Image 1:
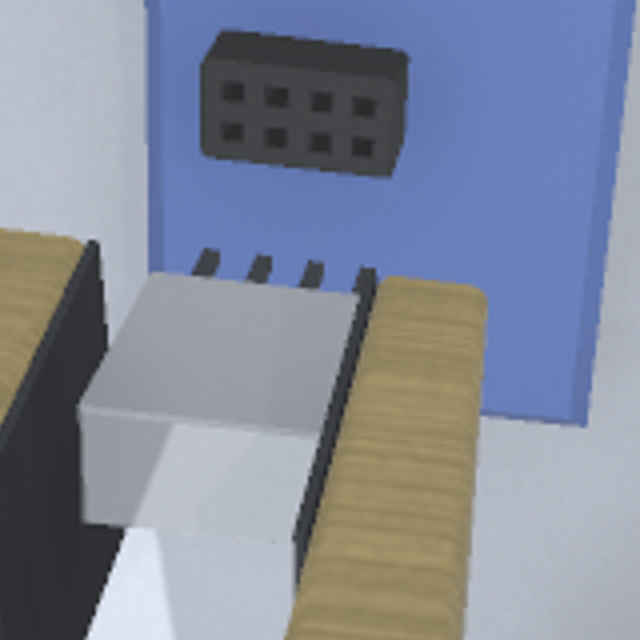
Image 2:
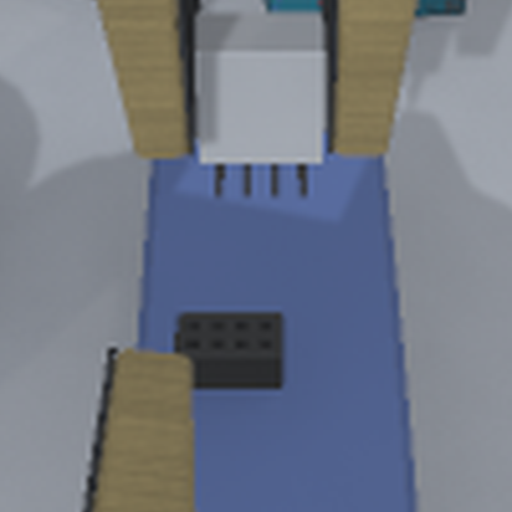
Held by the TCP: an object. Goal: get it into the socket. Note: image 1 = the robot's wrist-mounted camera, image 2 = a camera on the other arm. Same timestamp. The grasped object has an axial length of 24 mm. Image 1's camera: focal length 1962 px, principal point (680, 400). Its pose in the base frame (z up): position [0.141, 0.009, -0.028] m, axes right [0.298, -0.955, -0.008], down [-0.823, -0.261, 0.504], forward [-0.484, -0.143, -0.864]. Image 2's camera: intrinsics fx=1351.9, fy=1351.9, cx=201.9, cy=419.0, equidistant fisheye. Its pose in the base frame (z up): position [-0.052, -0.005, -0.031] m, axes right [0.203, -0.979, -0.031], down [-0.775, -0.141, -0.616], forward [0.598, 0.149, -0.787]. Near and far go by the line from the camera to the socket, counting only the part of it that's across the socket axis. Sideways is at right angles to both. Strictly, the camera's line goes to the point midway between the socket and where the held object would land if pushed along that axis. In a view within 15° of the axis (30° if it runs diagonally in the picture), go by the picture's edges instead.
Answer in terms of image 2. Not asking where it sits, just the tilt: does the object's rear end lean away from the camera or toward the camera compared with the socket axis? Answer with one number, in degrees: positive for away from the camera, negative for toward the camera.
0

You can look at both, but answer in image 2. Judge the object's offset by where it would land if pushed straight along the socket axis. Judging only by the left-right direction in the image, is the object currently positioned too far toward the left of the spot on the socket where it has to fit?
No

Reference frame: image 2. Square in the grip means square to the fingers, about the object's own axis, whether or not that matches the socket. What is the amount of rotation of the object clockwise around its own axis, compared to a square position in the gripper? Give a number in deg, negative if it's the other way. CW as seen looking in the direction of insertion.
0

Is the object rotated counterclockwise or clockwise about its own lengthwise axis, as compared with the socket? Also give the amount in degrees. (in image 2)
0°

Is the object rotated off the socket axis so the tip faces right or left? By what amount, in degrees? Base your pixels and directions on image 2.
0°
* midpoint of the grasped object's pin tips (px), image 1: (289, 288)
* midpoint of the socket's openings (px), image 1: (297, 121)
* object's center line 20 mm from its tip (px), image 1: (226, 442)
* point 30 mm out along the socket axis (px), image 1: (218, 291)
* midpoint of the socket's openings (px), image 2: (229, 333)
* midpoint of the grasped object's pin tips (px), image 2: (261, 185)
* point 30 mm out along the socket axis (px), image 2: (225, 176)
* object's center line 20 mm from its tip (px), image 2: (260, 60)
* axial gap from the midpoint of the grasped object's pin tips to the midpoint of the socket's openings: 28.5 mm
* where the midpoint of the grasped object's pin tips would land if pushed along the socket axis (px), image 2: (260, 333)
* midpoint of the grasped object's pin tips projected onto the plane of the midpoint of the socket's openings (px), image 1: (353, 127)

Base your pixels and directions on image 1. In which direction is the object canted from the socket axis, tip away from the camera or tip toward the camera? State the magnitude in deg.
0°
